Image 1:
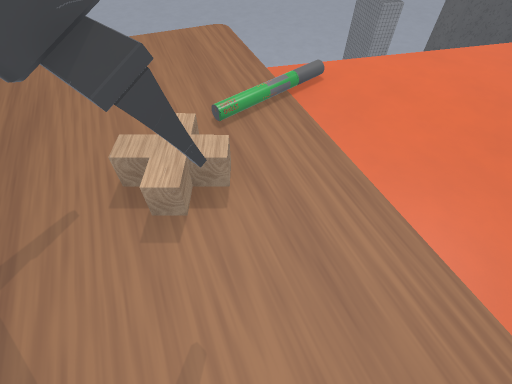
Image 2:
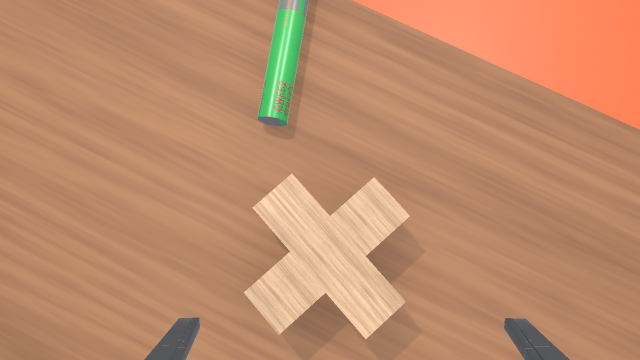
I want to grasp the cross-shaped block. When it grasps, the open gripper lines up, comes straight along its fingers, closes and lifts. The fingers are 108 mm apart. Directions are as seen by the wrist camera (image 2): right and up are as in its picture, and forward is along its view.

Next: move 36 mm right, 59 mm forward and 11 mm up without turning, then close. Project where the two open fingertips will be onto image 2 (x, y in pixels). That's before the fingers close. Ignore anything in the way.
(305, 261) and (528, 261)

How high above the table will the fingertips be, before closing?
15 mm

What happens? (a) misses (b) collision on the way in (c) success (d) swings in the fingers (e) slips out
b

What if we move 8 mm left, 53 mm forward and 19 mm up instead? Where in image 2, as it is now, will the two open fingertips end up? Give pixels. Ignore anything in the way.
(213, 246) and (442, 247)
